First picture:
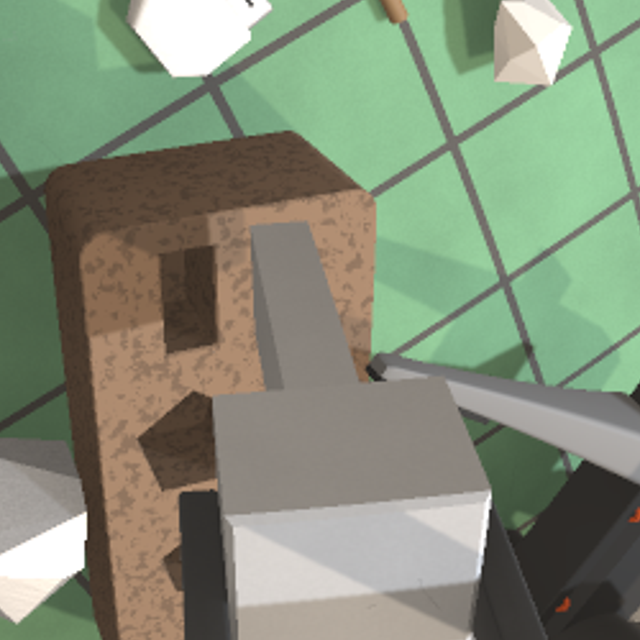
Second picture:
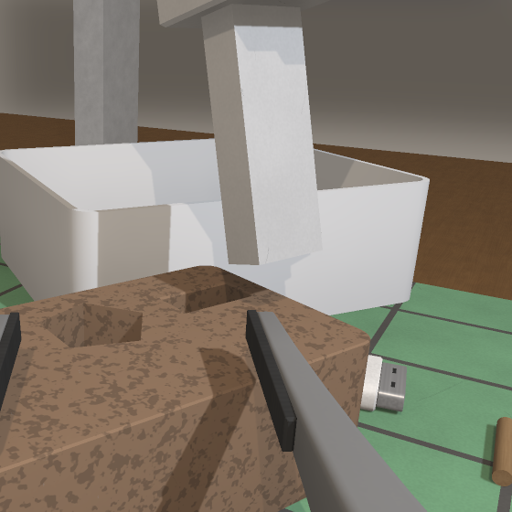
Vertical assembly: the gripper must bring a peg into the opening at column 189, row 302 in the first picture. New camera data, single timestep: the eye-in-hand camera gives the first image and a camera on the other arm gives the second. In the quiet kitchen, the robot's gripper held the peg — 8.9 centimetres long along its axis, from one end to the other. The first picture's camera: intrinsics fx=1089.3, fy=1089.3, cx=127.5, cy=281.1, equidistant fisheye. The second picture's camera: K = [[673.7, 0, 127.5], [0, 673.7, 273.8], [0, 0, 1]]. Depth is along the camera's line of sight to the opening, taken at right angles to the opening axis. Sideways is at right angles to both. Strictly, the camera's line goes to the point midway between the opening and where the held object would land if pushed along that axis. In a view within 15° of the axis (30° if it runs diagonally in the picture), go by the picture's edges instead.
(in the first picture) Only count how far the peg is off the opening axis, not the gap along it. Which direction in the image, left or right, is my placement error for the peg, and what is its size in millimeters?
Right, 17.7 mm
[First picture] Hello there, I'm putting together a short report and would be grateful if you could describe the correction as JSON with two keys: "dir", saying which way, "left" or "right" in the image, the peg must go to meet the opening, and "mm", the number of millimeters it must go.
{"dir": "left", "mm": 17.7}
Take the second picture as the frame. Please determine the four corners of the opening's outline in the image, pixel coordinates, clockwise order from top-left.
[161, 298], [226, 282], [253, 294], [186, 312]
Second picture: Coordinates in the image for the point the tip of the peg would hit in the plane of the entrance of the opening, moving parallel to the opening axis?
[271, 306]
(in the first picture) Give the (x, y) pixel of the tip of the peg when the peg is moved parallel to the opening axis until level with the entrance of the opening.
[255, 247]
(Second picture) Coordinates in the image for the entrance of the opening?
[207, 296]
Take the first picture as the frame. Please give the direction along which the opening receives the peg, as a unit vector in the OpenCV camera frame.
[-0.25, -0.44, 0.86]
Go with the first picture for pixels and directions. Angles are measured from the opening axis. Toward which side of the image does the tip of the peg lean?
Right
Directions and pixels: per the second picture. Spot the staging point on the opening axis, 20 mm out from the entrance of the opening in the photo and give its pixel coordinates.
[211, 227]
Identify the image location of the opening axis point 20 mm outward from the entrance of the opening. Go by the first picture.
[220, 349]
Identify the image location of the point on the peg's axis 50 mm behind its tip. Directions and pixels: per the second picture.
[256, 61]
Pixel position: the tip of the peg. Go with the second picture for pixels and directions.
[276, 257]
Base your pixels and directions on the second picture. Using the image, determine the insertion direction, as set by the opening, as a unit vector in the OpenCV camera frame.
[-0.01, 0.94, 0.34]
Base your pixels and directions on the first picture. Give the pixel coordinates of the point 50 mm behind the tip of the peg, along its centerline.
[316, 426]
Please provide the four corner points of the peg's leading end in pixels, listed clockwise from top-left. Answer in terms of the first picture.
[249, 225], [307, 220], [309, 325], [254, 330]
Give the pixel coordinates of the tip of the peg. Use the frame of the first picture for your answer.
[280, 276]
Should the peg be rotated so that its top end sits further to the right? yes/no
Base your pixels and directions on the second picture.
yes
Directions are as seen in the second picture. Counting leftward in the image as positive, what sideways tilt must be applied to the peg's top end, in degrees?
-10°
